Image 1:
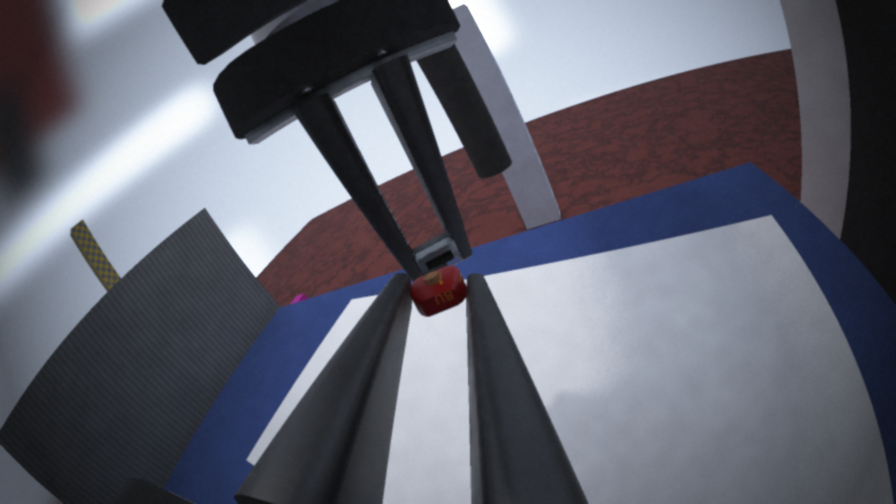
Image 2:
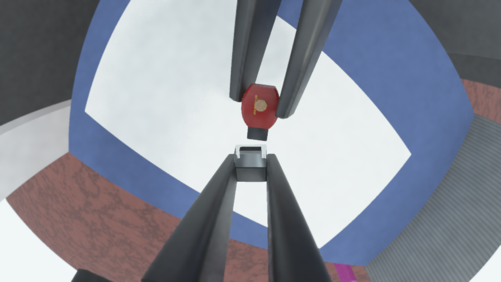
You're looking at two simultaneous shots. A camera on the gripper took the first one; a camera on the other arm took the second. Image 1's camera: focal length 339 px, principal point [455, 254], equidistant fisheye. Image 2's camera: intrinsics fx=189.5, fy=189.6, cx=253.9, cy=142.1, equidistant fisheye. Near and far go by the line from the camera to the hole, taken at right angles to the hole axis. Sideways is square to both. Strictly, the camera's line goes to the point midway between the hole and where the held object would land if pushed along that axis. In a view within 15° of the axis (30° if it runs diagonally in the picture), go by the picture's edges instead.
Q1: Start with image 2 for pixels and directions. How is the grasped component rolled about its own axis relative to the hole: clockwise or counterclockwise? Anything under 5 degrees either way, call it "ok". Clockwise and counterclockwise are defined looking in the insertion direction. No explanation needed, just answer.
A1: ok

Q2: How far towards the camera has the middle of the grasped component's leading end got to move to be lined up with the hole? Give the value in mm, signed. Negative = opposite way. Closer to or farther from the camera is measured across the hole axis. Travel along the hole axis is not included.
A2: 1.3

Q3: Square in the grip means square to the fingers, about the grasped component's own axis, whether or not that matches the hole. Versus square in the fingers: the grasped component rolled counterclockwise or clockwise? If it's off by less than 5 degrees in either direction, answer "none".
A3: counterclockwise

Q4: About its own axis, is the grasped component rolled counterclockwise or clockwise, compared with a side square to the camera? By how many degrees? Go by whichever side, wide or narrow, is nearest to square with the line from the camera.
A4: clockwise, 0.8 degrees

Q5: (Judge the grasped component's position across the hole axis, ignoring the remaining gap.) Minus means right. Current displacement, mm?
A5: -4.3 mm

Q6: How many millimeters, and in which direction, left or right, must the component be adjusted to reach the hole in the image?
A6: 4.3 mm, left
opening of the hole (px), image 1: [440, 260]
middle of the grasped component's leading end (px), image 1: [435, 271]
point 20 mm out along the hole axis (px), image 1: [448, 273]
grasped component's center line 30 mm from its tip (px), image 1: [439, 298]
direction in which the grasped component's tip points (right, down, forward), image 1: [-0.10, -0.31, 0.95]
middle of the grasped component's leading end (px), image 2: [256, 138]
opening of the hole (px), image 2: [250, 148]
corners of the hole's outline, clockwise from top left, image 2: [239, 146], [261, 146], [261, 150], [239, 150]
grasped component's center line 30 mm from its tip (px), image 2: [262, 92]
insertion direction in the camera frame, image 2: [0.03, 0.87, 0.49]
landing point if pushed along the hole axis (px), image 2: [257, 147]
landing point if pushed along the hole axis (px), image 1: [433, 267]

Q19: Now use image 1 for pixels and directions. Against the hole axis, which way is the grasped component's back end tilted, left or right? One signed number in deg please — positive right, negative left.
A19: -7.2
